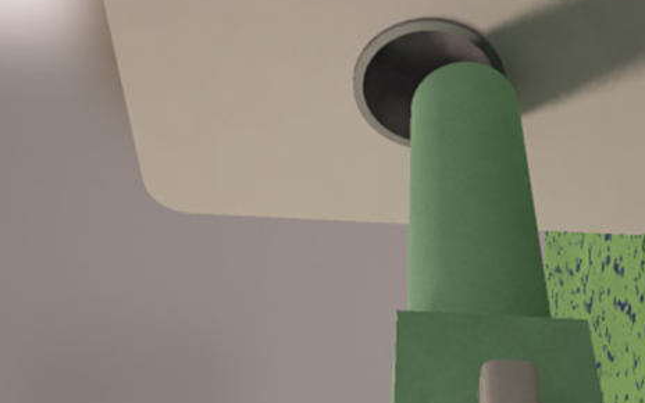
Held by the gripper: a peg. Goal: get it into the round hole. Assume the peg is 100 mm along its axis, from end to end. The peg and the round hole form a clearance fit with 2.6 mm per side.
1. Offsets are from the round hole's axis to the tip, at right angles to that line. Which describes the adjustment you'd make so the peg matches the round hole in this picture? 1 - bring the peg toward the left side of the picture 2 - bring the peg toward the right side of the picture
1
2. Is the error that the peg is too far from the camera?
Yes
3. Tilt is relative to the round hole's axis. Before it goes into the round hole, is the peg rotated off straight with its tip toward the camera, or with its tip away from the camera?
It's rotated with its tip away from the camera.
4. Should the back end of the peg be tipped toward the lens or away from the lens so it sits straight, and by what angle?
Away from the lens, 7°
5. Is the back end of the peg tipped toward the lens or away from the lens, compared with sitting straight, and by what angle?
Toward the lens, 7°
